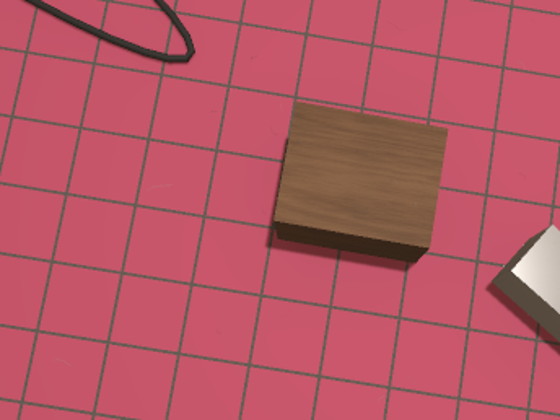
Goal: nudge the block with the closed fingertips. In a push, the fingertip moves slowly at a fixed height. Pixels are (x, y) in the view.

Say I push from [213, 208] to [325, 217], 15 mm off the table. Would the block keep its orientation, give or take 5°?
No
